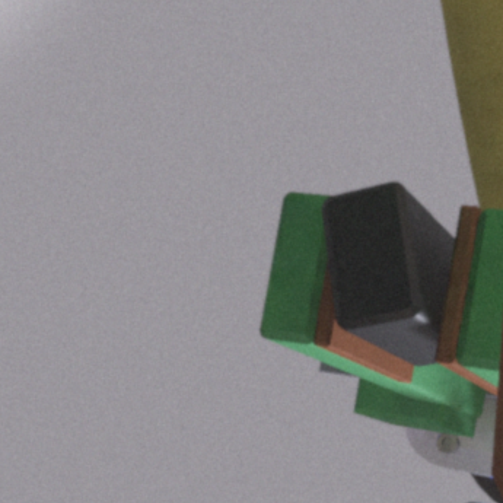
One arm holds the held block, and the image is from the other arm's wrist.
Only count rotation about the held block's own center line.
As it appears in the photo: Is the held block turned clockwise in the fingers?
no
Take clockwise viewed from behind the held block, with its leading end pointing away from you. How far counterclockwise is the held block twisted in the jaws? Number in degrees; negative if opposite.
-18
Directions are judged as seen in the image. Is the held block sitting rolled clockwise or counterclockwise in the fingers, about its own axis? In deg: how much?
counterclockwise, 18 deg
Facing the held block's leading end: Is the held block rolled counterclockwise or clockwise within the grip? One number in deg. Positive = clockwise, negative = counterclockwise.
-18
